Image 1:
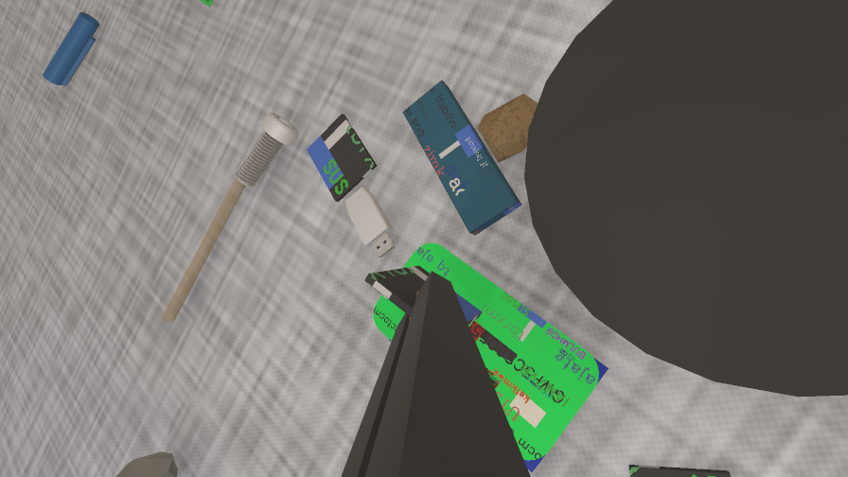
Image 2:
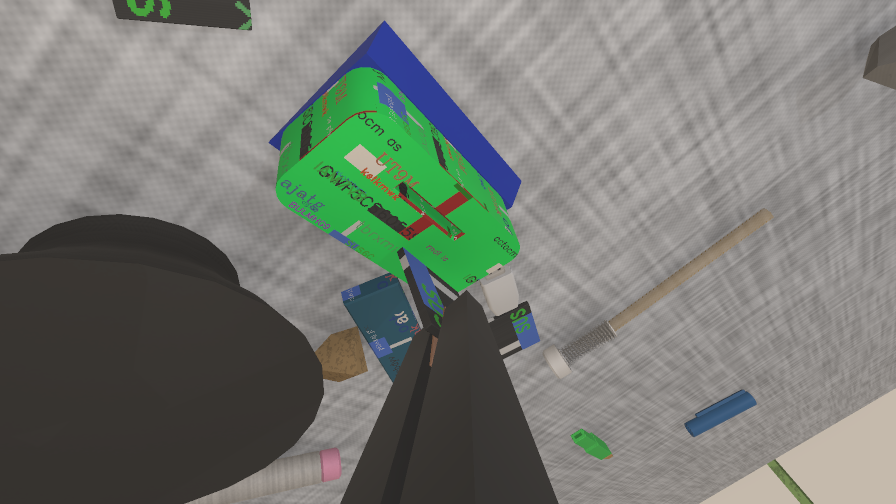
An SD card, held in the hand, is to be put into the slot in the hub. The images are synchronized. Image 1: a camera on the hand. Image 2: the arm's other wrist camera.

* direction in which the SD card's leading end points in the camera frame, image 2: [-0.27, -0.51, 0.81]
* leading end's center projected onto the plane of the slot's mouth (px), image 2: [426, 262]

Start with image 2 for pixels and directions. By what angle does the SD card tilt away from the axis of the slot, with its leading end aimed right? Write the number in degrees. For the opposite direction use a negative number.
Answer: -8

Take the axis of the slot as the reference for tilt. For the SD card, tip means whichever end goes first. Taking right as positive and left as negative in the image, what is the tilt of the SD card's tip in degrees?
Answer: -8°

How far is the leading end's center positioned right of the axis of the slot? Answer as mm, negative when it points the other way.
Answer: -3.7

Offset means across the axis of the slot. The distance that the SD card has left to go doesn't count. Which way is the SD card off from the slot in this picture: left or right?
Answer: left
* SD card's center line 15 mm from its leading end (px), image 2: [442, 304]
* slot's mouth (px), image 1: [462, 356]
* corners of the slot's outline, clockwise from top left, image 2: [394, 190], [403, 183], [462, 233], [454, 238]
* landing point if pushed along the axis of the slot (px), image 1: [451, 292]
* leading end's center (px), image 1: [448, 290]
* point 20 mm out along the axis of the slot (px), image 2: [443, 273]

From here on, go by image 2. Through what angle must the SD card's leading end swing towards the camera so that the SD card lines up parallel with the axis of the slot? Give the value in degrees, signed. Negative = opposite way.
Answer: 15

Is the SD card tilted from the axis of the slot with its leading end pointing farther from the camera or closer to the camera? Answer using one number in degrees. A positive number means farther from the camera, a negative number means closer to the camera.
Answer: 15
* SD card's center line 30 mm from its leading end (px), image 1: [407, 305]
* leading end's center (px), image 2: [428, 272]
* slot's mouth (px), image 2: [430, 213]
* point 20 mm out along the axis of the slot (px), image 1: [440, 352]

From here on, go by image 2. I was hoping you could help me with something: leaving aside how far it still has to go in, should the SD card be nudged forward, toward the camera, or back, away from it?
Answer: forward

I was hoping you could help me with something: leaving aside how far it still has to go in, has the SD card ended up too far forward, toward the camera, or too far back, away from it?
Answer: back
